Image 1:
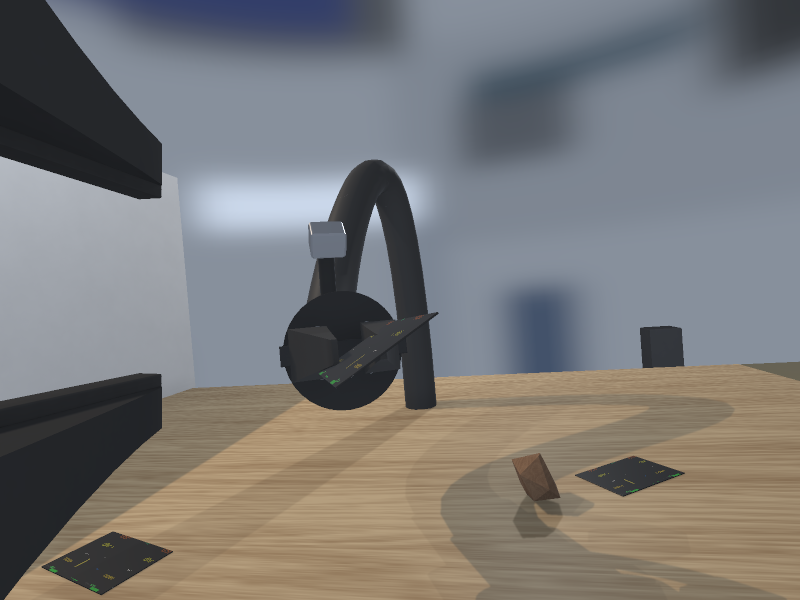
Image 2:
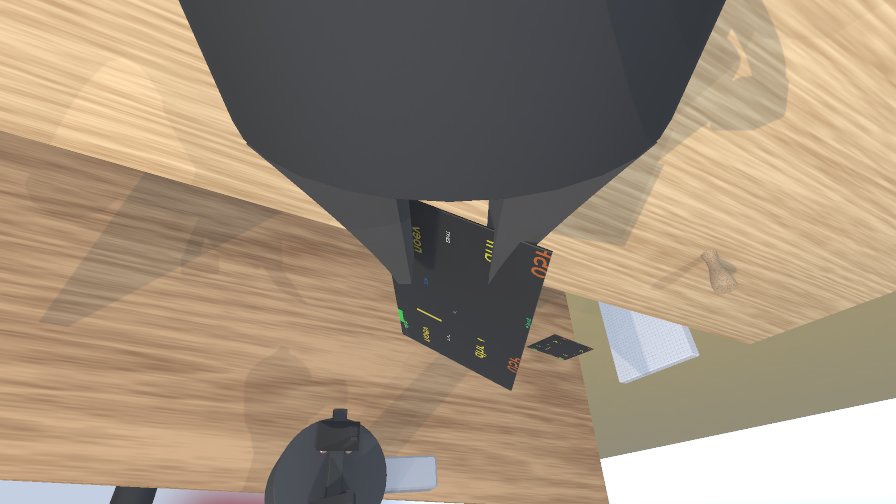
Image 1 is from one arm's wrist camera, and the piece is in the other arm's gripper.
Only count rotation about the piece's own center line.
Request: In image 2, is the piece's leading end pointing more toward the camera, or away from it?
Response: Away

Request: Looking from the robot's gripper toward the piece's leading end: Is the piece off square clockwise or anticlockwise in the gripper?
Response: Clockwise
